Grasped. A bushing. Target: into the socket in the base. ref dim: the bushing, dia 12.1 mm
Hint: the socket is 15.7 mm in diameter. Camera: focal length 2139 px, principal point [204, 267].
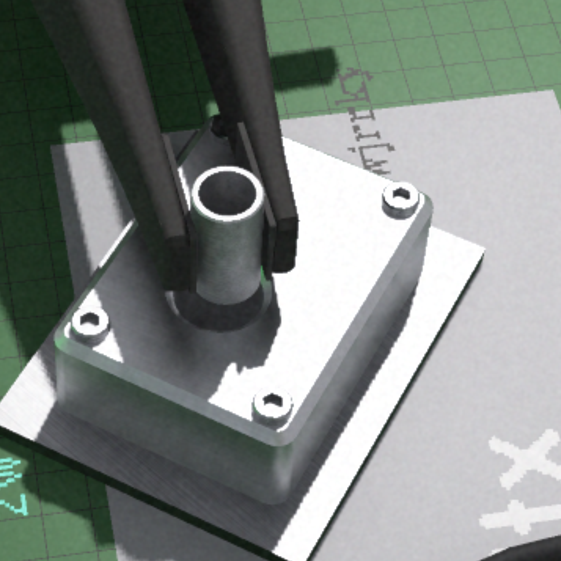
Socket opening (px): [218, 289]
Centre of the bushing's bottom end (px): [225, 276]
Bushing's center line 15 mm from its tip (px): [226, 221]
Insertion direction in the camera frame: [-0.02, 0.62, 0.79]
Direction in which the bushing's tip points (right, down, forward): [-0.01, 0.60, 0.80]
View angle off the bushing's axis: 37°
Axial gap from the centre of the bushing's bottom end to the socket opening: 3.9 mm
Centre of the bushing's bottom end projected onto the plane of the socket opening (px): [224, 290]
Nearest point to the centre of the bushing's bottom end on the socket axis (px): [219, 275]
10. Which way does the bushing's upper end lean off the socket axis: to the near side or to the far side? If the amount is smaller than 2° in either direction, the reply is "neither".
neither
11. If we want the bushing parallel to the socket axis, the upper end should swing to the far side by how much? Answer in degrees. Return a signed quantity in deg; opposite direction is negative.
1
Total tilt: 1°
